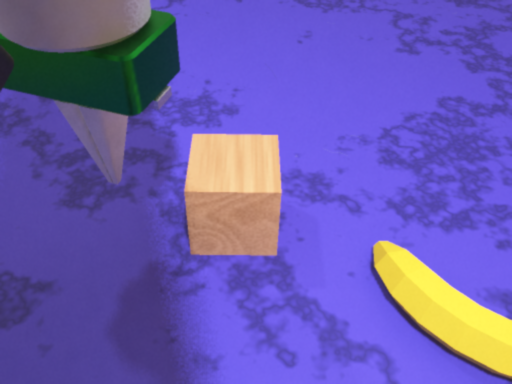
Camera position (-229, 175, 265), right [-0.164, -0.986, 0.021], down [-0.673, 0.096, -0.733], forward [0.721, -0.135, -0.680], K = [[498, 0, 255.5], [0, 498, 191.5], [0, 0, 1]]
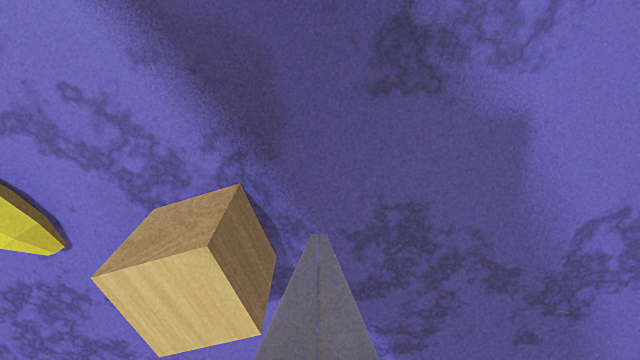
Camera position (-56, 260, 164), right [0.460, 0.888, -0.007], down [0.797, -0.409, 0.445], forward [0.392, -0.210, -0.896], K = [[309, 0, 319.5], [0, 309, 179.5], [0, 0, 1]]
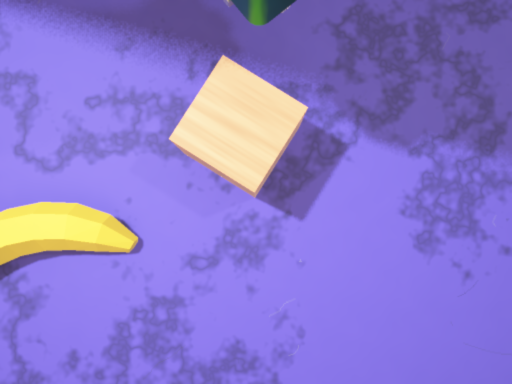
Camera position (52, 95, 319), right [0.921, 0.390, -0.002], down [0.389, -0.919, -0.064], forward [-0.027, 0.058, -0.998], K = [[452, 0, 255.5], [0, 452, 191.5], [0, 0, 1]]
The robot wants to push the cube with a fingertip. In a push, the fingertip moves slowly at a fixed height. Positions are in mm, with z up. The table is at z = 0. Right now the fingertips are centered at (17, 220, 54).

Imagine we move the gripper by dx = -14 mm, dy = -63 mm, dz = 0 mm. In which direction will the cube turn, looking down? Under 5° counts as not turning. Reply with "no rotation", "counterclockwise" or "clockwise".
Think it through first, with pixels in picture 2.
The push goes from (318, 237) to (185, 265).
In picture 2, it goes mostly left.
The center of mass is at (201, 265). Projected to the push's height, it's at (184, 298).
The push's line passes above the center of mass.
Pushing left, above the center of mass, turns it counterclockwise.
Answer: counterclockwise

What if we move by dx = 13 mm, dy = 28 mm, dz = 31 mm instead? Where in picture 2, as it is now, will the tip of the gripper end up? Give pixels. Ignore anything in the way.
(406, 290)

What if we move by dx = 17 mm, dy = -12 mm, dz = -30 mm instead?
(315, 234)

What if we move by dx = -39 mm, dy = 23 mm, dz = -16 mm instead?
(325, 126)
